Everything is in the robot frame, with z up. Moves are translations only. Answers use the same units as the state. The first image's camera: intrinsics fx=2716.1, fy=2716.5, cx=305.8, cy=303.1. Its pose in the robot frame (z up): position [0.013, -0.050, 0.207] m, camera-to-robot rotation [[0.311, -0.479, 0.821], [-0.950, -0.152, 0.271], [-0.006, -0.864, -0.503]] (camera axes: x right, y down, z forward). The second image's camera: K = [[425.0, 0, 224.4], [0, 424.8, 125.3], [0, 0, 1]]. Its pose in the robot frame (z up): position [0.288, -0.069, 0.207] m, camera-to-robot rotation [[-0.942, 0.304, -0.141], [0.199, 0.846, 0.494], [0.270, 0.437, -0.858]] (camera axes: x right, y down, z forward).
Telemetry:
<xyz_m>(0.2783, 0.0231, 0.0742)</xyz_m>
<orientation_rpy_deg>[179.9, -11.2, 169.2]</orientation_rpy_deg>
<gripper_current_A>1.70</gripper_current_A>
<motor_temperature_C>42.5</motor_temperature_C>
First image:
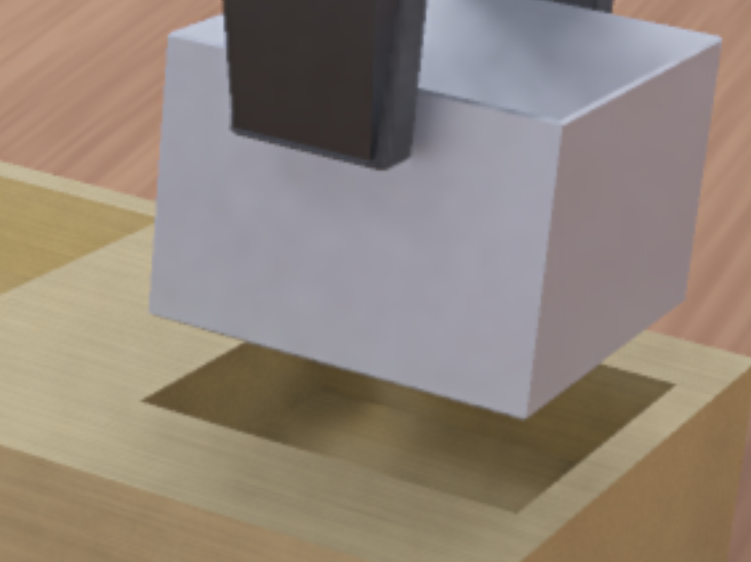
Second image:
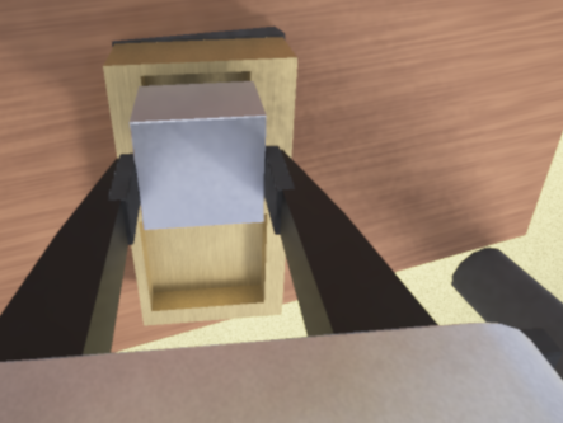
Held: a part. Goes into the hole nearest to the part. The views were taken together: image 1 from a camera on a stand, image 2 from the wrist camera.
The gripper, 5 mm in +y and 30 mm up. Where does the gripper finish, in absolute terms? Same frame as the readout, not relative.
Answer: (0.2783, 0.0281, 0.1042)

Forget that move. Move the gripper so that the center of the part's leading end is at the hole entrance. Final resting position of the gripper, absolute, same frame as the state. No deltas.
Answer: (0.2763, 0.0233, 0.0640)
